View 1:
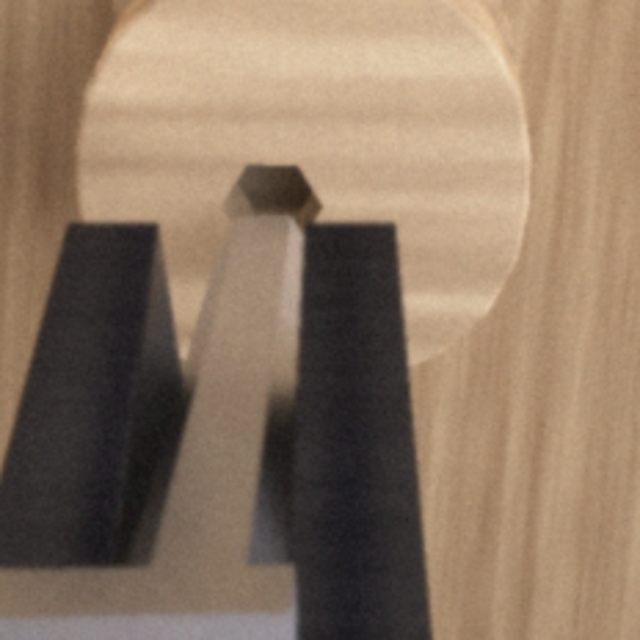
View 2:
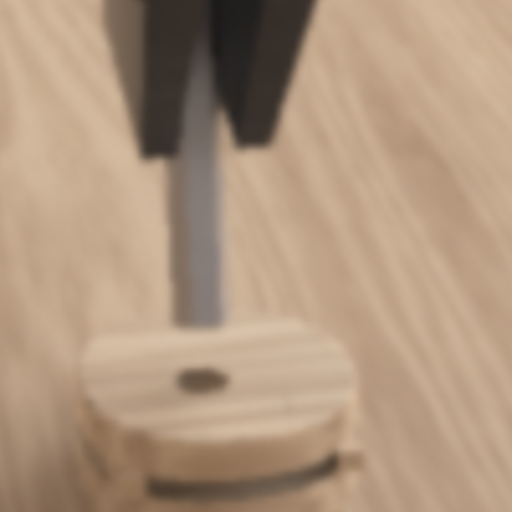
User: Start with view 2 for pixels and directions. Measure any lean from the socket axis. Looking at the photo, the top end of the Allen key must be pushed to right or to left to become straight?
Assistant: right

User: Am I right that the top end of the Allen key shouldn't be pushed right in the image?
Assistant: No

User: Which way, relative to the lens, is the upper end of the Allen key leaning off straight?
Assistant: Away from the lens

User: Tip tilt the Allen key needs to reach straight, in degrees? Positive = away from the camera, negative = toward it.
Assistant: +15°
